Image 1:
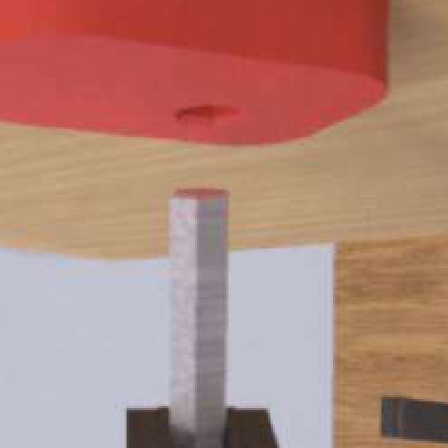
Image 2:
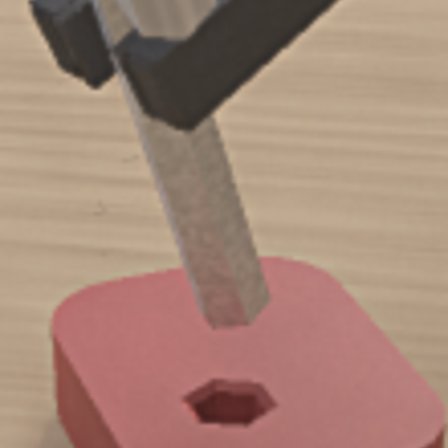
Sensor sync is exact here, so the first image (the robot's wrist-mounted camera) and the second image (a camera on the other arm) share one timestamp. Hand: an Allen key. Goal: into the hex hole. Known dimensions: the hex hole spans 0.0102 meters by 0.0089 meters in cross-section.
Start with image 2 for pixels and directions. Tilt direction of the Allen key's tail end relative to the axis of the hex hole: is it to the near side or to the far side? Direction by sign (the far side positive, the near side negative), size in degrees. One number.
-13
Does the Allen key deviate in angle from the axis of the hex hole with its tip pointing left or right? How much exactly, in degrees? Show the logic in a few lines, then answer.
Tip at [235, 307]
30 mm back along its center line: [176, 125]
If it were straight, that would be at [232, 91]
The difference has a component of 56.1 px left
At about 8.32 px/mm, that's 56.1 / 8.32 = 6.7 mm
Its tail end leans asin(6.7 / 30) = 13° that way, so its tip points right
Answer: 13° right
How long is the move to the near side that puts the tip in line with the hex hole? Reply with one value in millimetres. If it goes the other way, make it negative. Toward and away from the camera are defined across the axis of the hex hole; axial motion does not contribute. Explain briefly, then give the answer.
Image 2: tip at [235, 307], hex hole at [229, 402]
Image 1: tip at [200, 191], hex hole at [210, 116]
Let g be the gap along the axis, d the offset away from image 2's camera, and s the offset to the right in image 2
s ≈ 1.1 mm
In image 2 it looks 12.1 mm out along the axis: 0.85 g + 0.52 d = 12.1
In image 1 it looks 11.1 mm out along the axis: 0.96 g - 0.19 d - 0.19 s = 11.1
Solving: g = 12.4 mm, d = 3.0 mm
Answer: 3.0
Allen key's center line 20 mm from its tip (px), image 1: [199, 317]
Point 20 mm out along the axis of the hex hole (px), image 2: [226, 266]
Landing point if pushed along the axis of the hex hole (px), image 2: [237, 390]
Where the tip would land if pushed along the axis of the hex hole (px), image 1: [201, 111]
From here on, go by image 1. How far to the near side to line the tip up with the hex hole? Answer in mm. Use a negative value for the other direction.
-2.8
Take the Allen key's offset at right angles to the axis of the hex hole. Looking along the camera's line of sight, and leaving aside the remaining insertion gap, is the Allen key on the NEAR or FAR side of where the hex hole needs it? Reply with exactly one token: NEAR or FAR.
NEAR
